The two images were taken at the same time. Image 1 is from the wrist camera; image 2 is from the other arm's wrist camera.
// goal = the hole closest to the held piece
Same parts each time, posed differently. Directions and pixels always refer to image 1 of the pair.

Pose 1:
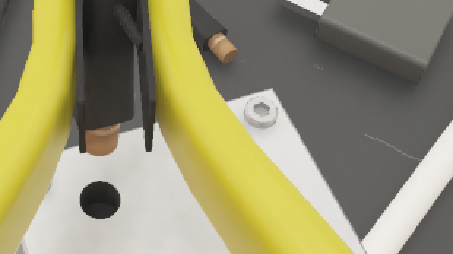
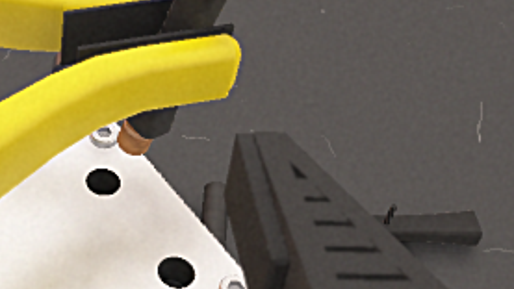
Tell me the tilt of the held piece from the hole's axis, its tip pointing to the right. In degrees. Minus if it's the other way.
-3
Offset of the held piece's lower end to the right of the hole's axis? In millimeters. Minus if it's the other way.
-0.3
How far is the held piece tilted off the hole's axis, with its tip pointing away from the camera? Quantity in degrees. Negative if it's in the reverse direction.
-11
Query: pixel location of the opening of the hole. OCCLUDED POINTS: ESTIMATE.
[100, 199]
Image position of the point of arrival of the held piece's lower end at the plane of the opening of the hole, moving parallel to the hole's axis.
[98, 173]

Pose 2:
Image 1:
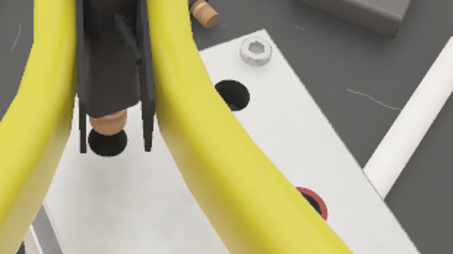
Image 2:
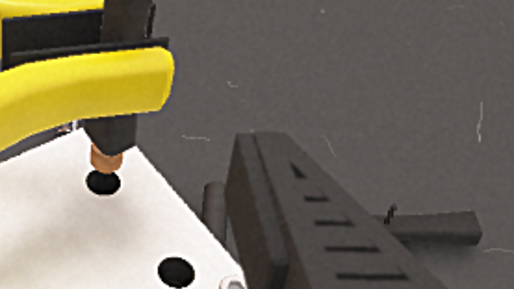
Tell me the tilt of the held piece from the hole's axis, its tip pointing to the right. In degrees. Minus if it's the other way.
0
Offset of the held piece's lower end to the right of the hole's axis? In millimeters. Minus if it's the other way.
0.0
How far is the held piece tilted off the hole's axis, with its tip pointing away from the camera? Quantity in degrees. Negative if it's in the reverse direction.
0
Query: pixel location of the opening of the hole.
[107, 139]
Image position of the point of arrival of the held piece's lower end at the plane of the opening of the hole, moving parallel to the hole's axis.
[107, 139]

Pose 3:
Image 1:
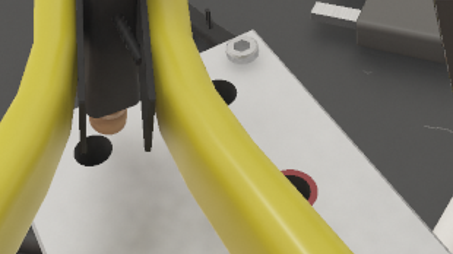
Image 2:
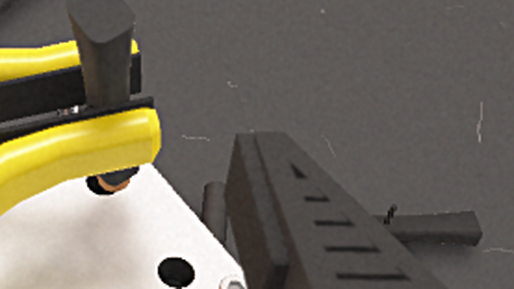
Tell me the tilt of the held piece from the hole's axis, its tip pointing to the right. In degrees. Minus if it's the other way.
-10
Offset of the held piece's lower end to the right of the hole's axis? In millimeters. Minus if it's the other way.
4.5
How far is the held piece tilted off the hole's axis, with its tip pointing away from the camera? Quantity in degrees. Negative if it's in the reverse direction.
13
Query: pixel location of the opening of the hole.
[93, 150]
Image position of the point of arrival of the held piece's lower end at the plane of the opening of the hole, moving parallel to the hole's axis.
[115, 143]

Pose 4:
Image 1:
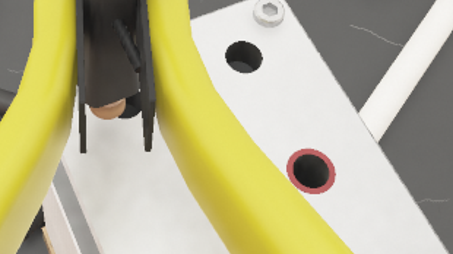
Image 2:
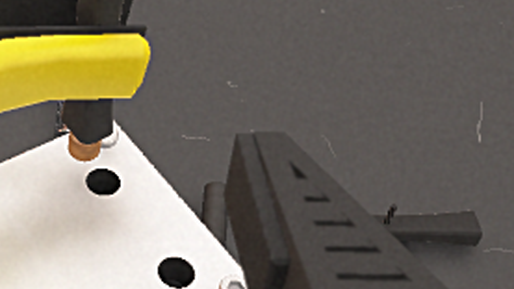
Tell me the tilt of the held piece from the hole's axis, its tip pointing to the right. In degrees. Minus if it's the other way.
0
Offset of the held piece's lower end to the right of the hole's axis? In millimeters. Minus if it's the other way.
-3.4
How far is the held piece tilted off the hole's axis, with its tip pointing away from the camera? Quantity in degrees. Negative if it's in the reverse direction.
0
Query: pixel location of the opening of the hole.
[124, 101]
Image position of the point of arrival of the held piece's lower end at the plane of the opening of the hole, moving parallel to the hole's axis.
[106, 120]

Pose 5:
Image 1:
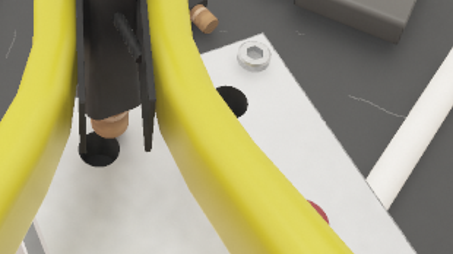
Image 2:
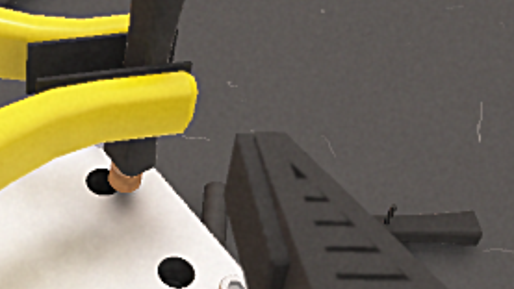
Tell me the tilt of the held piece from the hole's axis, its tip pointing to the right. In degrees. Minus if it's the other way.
0
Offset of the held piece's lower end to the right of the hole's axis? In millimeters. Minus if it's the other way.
2.0
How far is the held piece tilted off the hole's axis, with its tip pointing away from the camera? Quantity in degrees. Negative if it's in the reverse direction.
-1
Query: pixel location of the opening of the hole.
[99, 148]
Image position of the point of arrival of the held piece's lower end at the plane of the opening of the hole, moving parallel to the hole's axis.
[109, 129]
